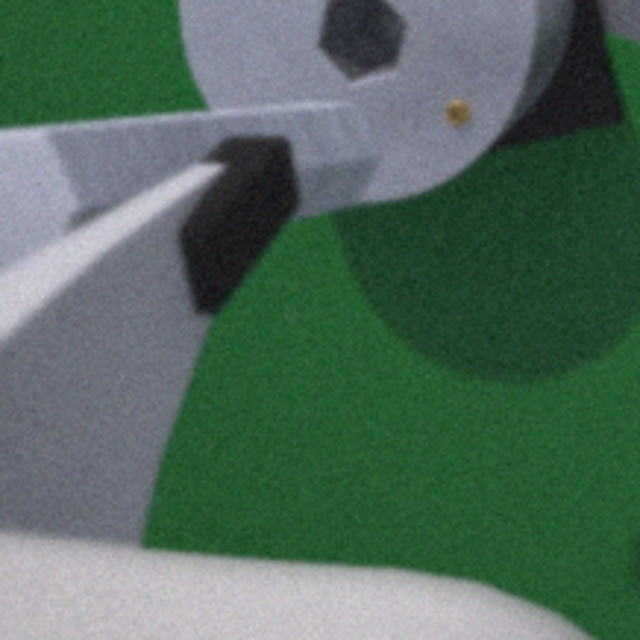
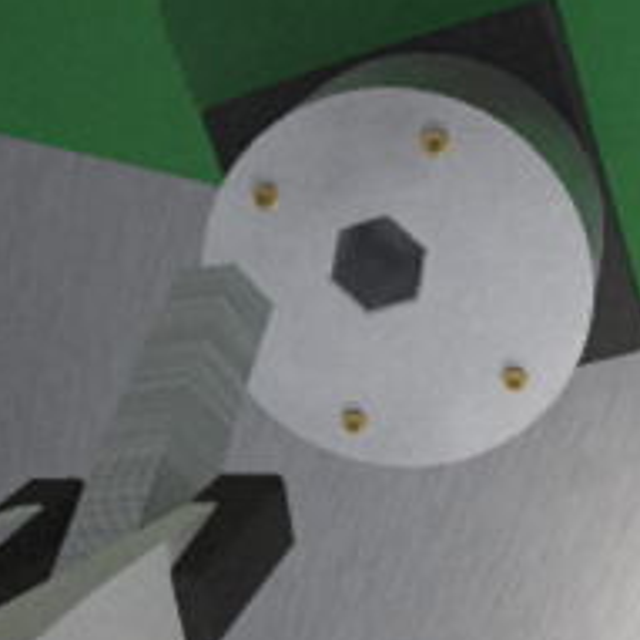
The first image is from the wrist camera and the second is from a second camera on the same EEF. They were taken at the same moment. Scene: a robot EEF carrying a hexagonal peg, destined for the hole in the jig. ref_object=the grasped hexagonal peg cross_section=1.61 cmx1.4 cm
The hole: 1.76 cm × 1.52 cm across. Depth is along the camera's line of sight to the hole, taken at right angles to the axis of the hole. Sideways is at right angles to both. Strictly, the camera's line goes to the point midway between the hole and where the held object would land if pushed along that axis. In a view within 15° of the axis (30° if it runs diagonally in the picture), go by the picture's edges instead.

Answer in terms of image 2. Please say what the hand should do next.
Tilt the hexagonal peg's rear end 4.6° left and 10.5° toward the top of the picture, pivoting on its leading end. Roll it 12.7° counterclockwise, as seen from its rear end. Shift the hexagonal peg 12 mm right and 10 mm toward the bottom of the picture. Then guide it straight in.

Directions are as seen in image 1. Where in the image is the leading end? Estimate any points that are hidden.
(334, 153)

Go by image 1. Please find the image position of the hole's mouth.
(360, 36)

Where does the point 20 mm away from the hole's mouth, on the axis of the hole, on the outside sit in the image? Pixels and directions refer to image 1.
(314, 57)

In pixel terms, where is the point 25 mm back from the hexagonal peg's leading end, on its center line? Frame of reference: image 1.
(242, 168)

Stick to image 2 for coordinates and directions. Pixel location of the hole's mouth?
(376, 265)

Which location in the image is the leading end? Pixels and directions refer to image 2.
(218, 309)

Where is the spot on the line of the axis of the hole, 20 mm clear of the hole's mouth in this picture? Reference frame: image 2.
(347, 310)

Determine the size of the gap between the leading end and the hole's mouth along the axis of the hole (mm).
42

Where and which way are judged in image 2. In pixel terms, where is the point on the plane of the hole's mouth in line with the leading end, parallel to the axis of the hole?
(301, 214)

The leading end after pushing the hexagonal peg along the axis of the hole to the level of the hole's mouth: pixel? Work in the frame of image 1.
(427, 91)

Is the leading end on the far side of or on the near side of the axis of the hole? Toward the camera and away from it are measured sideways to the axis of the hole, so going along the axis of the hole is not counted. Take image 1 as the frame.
near side

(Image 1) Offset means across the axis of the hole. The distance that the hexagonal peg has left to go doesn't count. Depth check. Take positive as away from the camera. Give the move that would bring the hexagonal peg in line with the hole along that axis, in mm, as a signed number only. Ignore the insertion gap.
+6
